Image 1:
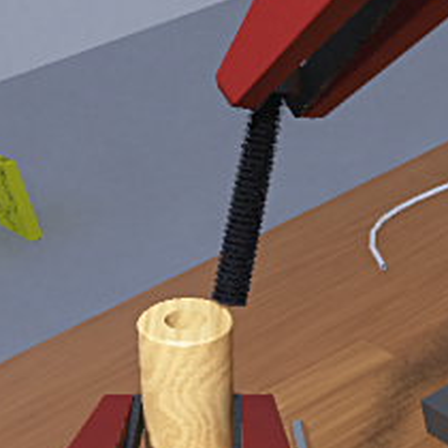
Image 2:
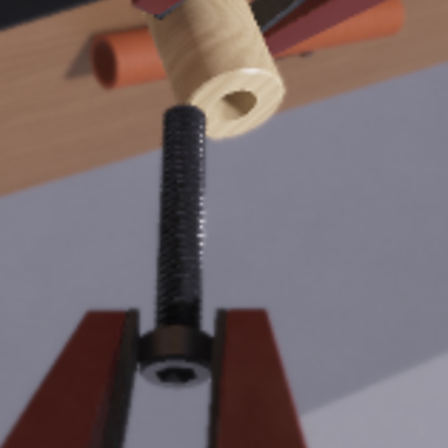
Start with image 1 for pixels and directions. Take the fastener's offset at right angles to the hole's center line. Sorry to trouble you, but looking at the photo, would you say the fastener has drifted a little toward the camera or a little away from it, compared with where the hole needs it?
away
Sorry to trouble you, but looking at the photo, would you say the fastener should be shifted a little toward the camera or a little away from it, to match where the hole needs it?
toward
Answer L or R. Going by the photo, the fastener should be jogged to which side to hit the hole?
L
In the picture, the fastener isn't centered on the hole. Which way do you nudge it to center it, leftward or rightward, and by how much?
Leftward, 6.8 mm
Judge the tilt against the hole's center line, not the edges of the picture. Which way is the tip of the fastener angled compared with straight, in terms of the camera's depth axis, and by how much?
Toward the camera, 14.0°
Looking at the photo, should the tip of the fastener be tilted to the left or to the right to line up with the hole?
To the right.
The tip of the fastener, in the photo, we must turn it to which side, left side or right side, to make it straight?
right
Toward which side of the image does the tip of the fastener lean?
Left
